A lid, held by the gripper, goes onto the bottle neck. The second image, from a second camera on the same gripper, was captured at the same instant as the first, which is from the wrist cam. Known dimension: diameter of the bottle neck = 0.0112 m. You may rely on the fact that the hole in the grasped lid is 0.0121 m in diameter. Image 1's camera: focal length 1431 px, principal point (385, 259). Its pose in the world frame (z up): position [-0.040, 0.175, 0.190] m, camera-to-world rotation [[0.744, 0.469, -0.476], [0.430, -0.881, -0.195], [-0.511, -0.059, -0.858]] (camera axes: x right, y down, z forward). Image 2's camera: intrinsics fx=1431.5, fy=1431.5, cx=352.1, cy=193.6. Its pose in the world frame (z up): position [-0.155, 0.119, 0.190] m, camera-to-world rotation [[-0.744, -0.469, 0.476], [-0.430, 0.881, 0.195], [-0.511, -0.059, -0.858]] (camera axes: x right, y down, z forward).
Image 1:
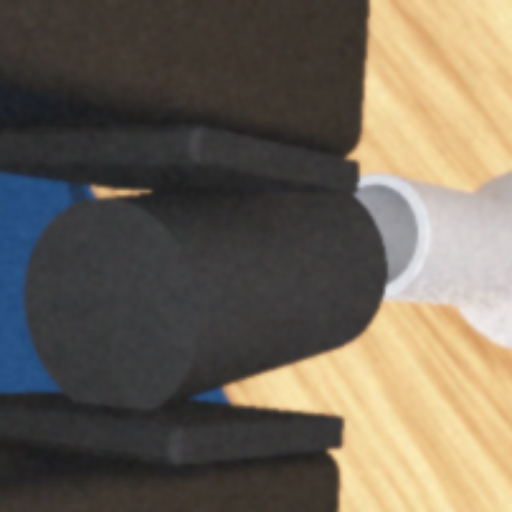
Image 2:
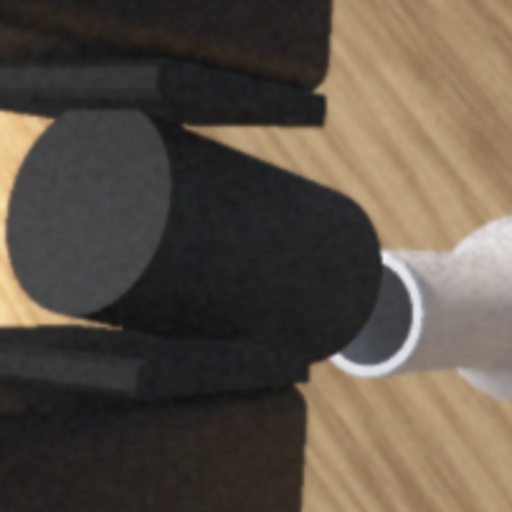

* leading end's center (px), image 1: (310, 264)
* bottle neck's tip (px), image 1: (372, 235)
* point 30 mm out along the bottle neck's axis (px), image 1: (151, 204)
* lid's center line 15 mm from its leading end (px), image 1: (205, 287)
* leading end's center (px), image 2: (307, 276)
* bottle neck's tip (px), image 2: (366, 312)
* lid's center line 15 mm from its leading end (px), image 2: (190, 239)
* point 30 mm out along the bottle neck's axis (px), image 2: (146, 318)
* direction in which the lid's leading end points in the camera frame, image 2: [0.54, 0.22, 0.81]
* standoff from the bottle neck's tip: 9.7 mm
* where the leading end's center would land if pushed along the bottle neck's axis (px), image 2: (367, 277)
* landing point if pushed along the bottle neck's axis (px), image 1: (371, 270)

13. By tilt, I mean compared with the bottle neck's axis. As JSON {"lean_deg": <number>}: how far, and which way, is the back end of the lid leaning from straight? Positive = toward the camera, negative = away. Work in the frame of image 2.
{"lean_deg": -2}

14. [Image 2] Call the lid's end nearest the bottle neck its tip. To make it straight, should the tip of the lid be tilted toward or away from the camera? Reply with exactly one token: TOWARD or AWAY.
AWAY

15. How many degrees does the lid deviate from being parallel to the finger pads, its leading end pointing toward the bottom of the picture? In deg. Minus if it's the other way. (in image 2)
9

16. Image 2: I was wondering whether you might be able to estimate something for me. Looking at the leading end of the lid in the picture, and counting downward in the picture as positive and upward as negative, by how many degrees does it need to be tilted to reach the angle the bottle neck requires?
-10°

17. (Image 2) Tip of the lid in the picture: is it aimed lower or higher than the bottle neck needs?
lower

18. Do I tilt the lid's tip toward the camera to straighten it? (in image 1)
Yes.

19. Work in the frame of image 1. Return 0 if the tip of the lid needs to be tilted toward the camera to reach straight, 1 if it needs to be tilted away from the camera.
0
